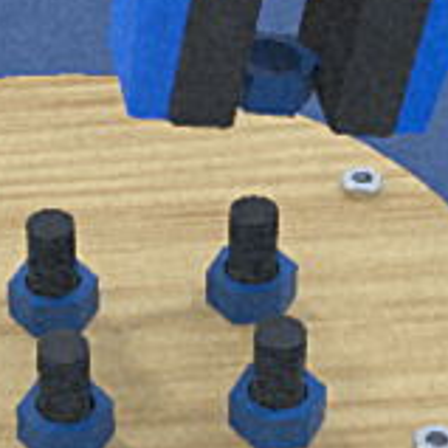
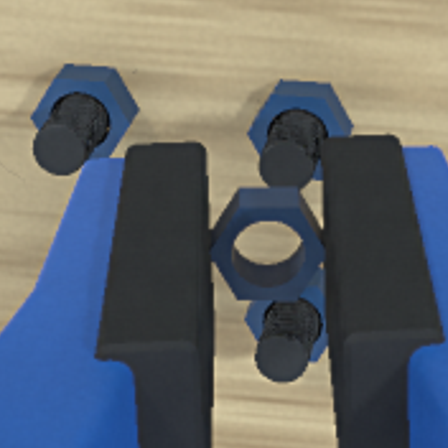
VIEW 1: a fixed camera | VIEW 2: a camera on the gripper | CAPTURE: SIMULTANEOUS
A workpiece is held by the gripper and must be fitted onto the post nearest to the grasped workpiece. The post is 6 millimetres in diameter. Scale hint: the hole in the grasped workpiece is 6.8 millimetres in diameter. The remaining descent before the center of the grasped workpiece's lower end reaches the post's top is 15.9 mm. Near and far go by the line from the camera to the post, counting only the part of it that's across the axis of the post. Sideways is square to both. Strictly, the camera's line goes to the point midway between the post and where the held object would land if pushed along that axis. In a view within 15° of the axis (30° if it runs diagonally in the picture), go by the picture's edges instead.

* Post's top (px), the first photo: (254, 208)
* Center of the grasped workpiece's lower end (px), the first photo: (263, 93)
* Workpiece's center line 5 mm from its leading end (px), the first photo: (272, 55)
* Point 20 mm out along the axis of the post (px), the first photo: (258, 63)
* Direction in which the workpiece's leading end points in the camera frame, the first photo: [-0.13, 0.76, 0.64]
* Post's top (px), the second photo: (285, 168)
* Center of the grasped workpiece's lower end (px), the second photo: (267, 232)
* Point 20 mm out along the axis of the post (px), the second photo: (253, 249)
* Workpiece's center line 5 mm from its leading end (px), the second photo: (268, 254)
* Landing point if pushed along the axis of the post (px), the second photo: (291, 168)
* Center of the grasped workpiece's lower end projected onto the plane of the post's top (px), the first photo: (259, 208)

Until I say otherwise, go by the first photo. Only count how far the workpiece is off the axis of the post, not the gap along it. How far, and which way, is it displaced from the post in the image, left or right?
0.6 mm right

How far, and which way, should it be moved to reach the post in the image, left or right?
0.6 mm left
